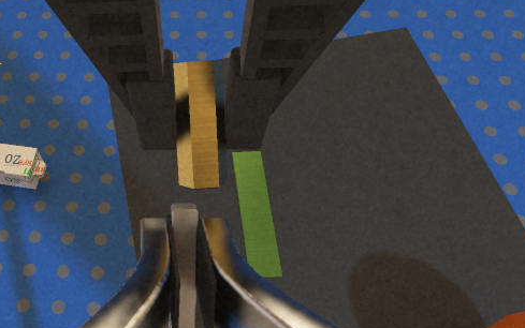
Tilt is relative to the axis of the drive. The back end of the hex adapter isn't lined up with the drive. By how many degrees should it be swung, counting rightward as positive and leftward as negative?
+4°

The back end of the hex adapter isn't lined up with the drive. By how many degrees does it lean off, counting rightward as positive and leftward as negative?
-4°

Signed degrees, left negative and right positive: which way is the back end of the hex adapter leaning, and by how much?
-4°

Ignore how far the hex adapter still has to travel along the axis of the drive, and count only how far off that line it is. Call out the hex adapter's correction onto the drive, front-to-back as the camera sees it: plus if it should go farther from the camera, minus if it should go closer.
-9.1 mm

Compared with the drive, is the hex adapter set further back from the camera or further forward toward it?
Further back

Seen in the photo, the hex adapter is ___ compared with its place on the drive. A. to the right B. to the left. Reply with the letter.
A
